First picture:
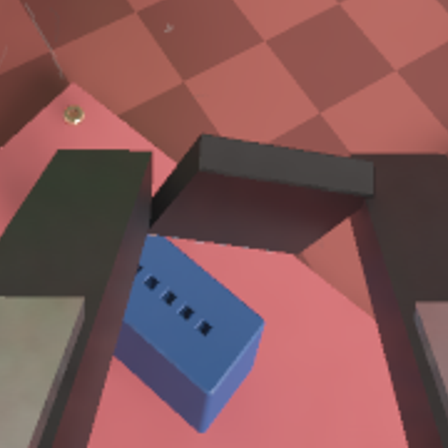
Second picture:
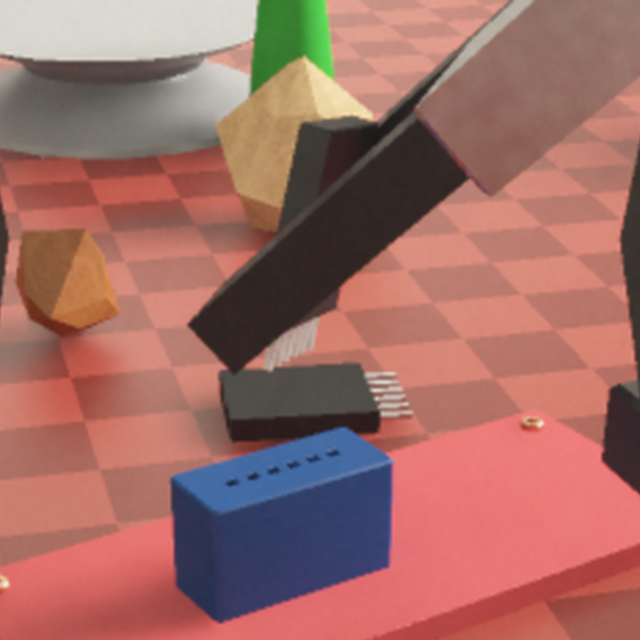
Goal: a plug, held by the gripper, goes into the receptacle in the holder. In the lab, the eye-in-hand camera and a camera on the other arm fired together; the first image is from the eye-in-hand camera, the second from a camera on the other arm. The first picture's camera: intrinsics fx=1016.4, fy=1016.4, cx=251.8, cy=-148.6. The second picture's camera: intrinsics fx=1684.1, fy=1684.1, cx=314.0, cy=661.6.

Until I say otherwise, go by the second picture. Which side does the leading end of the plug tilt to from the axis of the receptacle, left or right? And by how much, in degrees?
left, 13 degrees
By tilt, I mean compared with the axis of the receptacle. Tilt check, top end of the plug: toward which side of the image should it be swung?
Left
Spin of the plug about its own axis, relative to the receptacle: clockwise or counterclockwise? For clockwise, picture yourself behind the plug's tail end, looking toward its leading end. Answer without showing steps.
counterclockwise
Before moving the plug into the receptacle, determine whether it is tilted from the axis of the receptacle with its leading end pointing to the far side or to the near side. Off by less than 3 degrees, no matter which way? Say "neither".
near side
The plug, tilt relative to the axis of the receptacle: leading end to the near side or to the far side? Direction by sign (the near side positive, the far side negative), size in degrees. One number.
8
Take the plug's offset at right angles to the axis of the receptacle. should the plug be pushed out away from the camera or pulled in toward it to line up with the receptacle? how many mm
pulled in toward the camera, 6.9 mm
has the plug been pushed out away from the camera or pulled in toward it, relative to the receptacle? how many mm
pushed out away from the camera, 6.9 mm
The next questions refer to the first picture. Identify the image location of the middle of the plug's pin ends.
[211, 240]
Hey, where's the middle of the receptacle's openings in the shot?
[160, 289]
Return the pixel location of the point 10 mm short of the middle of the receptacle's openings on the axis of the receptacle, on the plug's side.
[162, 261]
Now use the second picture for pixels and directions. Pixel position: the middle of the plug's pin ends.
[288, 358]
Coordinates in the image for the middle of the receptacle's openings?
[283, 467]
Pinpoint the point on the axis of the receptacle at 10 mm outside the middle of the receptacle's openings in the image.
[282, 404]
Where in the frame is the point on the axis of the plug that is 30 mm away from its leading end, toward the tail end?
[335, 151]
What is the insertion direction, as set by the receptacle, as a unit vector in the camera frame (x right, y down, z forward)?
[0.00, 0.83, 0.55]
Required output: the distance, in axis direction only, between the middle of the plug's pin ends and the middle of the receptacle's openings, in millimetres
14.1 mm
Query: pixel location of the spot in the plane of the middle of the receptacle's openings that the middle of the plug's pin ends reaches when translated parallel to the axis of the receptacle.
[289, 446]
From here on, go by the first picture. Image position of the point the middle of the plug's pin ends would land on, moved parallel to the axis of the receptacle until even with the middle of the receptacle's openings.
[204, 280]
